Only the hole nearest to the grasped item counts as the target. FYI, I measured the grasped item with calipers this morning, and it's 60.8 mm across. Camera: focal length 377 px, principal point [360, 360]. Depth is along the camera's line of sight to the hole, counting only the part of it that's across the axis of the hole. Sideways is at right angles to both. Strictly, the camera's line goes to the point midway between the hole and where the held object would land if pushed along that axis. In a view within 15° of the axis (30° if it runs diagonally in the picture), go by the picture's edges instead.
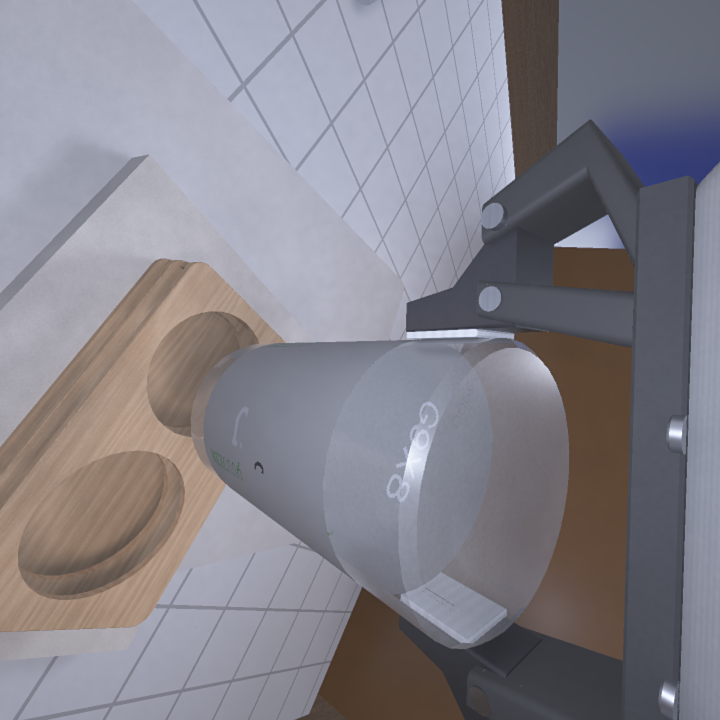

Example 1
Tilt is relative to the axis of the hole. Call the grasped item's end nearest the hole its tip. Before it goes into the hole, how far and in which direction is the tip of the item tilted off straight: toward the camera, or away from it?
19° away from the camera
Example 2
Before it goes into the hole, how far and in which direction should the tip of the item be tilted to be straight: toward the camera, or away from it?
19° toward the camera
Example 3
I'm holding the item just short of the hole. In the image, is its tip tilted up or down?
Down
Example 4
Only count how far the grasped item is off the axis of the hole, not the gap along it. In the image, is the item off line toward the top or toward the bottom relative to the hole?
Toward the bottom
